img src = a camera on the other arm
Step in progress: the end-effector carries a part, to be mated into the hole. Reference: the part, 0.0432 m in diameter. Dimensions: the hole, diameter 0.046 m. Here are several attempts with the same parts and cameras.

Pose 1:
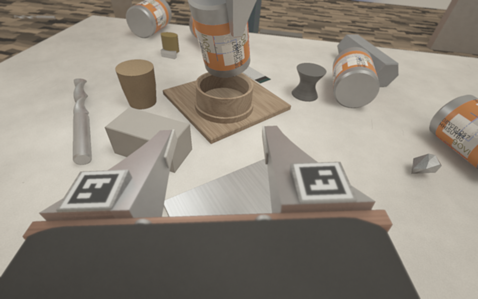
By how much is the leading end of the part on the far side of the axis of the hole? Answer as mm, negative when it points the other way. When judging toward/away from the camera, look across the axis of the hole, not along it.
17.4

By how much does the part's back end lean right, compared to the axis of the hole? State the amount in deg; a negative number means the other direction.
-9

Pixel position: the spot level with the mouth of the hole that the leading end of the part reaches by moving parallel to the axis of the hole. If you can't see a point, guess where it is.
(227, 74)

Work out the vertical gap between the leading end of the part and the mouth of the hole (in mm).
11.4

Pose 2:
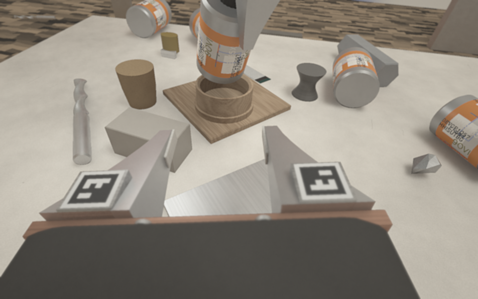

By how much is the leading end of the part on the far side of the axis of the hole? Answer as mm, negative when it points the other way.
4.0

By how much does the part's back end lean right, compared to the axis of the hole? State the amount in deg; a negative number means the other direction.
8

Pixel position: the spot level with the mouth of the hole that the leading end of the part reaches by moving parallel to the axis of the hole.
(220, 81)

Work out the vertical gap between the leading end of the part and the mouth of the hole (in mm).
15.0

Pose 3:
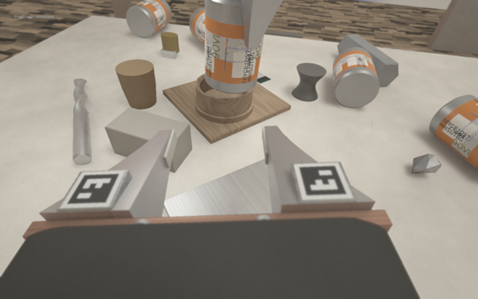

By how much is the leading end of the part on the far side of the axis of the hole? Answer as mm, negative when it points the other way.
-18.6

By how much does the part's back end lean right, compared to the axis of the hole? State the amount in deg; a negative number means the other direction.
2

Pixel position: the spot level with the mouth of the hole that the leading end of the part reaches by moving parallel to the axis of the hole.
(230, 94)

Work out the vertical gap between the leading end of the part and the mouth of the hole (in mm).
12.7

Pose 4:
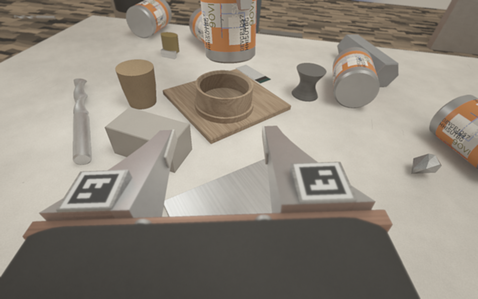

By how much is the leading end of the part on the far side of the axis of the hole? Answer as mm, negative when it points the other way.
4.9

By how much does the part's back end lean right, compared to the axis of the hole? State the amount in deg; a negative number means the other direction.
-4

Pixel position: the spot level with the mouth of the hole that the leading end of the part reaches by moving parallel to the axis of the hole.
(229, 81)

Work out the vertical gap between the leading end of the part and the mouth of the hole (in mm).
23.6

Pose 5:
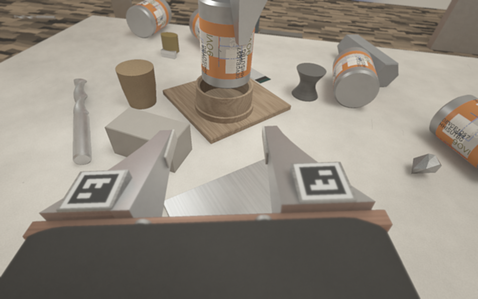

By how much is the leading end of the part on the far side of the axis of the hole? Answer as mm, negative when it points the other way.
-2.6

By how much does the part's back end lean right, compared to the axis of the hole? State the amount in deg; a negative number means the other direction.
0

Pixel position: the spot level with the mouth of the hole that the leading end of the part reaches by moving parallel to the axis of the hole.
(225, 84)

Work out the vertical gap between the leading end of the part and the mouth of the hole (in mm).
7.2
